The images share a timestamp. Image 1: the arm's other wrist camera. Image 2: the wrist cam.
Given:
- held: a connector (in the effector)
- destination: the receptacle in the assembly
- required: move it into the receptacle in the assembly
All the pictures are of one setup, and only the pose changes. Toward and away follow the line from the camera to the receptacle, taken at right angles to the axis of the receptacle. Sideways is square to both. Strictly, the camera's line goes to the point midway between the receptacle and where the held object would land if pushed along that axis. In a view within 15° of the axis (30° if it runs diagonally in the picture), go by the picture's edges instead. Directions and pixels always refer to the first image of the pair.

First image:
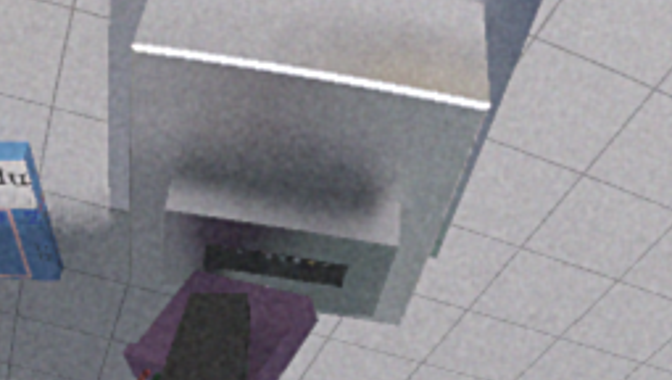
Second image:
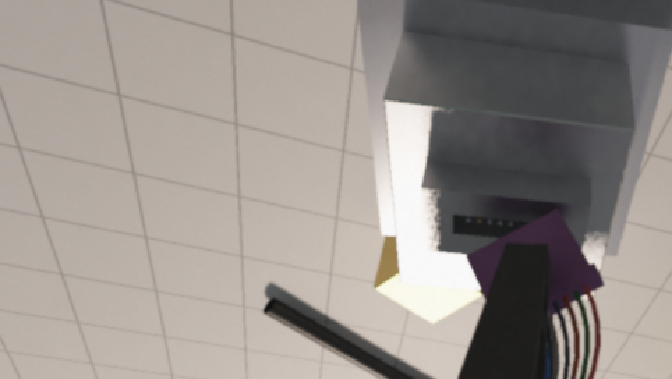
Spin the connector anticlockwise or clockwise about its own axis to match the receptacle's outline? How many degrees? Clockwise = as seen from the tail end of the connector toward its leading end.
Clockwise, 23.1°
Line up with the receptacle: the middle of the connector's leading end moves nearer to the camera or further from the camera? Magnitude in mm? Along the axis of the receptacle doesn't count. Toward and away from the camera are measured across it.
Nearer, 1.7 mm
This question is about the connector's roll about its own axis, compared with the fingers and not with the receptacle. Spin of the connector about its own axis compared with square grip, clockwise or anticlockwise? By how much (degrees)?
Anticlockwise, 12.6°
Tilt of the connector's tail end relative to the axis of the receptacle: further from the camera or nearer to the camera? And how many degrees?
0.0°
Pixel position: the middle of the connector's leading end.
[255, 293]
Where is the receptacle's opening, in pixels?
[274, 265]
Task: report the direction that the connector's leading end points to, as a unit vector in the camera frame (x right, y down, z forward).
[0.45, -0.72, 0.52]

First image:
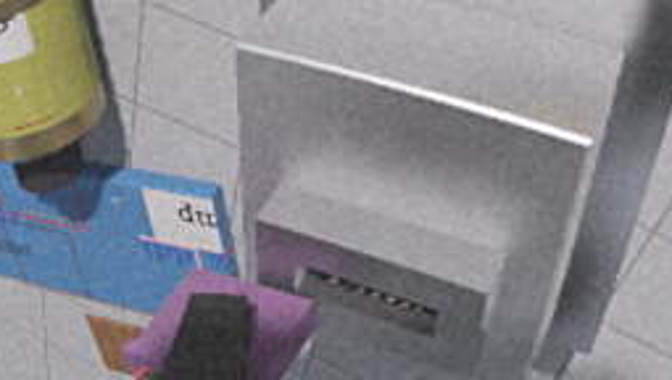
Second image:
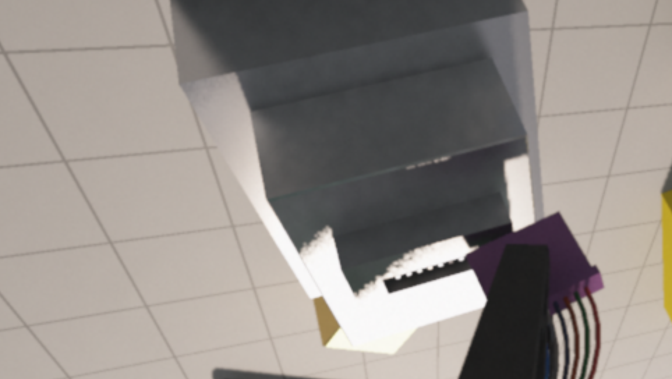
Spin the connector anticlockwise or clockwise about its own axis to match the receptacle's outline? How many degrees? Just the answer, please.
Clockwise, 8.4°
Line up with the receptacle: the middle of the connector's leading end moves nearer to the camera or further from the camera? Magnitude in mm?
Nearer, 9.7 mm
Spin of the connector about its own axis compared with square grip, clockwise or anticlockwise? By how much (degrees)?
Anticlockwise, 8.4°
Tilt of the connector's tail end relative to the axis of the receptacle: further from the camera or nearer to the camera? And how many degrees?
Further, 4.6°
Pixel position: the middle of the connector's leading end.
[255, 293]
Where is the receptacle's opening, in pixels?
[364, 300]
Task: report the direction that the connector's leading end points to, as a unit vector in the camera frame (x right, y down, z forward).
[0.45, -0.72, 0.52]
